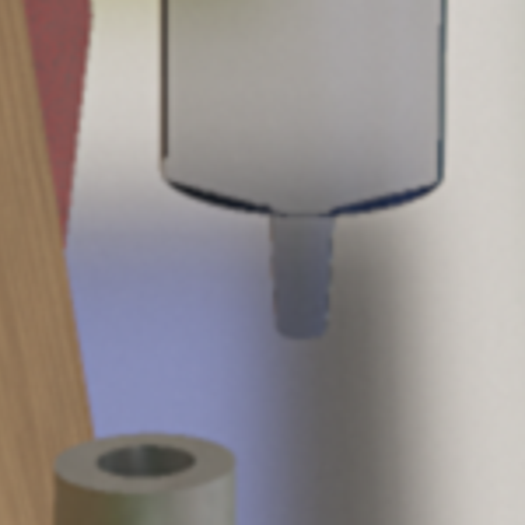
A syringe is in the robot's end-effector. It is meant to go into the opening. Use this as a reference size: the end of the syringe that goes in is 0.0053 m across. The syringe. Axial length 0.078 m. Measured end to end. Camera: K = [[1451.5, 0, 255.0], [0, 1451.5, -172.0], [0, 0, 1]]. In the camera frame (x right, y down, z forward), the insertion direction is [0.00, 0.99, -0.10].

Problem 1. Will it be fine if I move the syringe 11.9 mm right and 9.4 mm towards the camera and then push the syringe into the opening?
Not yet. That move goes the wrong way. Swing the syringe's tail end 11° away from the camera, pivoting on its tip. Shift the syringe 11.9 mm left and 9.4 mm towards the camera. Then guide it straight in.
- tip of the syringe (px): [300, 328]
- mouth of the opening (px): [145, 461]
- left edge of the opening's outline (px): [95, 461]
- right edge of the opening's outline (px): [195, 460]
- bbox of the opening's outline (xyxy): [95, 445, 195, 478]
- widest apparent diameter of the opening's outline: 100 px
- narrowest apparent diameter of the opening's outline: 33 px
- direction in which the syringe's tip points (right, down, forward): [0.00, 1.00, 0.08]
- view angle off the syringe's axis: 66°
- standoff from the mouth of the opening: 7.2 mm
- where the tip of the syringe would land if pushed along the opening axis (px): [301, 421]
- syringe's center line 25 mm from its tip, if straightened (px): [300, 16]
